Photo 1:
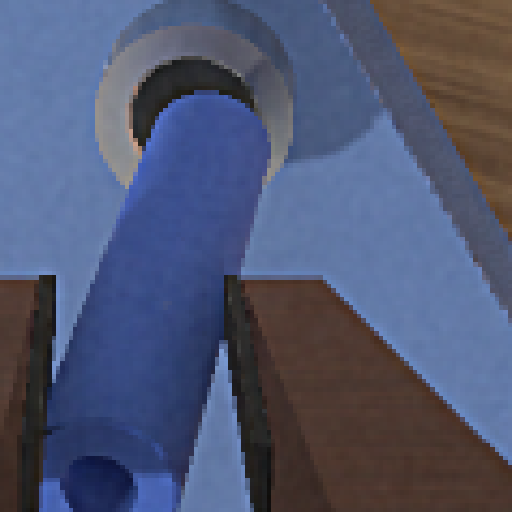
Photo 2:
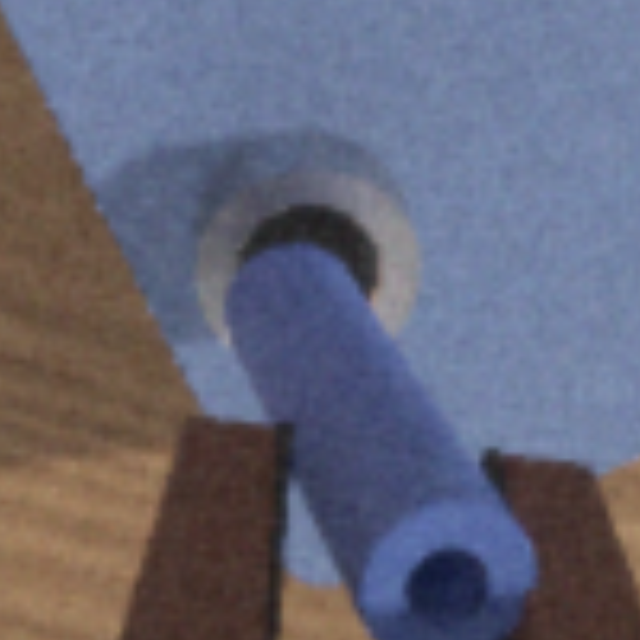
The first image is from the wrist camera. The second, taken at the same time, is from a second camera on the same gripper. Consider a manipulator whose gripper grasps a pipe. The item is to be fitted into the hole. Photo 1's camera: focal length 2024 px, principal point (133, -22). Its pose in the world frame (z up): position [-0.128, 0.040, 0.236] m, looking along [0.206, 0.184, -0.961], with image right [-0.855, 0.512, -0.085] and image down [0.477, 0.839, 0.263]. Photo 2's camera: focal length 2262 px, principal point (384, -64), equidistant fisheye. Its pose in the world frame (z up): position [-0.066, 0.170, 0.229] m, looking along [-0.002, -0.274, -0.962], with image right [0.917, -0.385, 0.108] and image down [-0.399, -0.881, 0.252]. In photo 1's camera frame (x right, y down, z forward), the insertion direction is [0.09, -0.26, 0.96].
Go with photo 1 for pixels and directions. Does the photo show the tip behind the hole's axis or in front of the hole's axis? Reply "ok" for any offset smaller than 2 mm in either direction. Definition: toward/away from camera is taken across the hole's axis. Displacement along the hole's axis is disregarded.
ok

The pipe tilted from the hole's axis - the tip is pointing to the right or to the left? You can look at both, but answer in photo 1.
right

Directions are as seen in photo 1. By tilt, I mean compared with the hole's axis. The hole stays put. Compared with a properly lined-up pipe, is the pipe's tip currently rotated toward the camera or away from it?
The tip is rotated 7° toward the camera.
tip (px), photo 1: (210, 147)
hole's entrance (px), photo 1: (193, 119)
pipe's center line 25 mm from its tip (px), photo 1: (168, 276)
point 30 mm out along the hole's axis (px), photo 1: (173, 236)
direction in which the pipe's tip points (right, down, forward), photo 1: [0.18, -0.36, 0.92]
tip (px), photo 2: (291, 309)
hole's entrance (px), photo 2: (308, 273)
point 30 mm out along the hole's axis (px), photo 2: (339, 428)
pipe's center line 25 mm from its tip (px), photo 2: (350, 415)
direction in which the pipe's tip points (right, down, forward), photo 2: [-0.21, -0.16, 0.96]
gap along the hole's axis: 8 mm
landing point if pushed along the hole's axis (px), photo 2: (284, 272)
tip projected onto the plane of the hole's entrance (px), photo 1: (214, 119)

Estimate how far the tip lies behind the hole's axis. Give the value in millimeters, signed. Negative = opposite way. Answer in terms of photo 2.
-1

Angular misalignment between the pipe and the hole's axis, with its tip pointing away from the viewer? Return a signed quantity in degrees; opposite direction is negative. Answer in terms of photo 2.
4
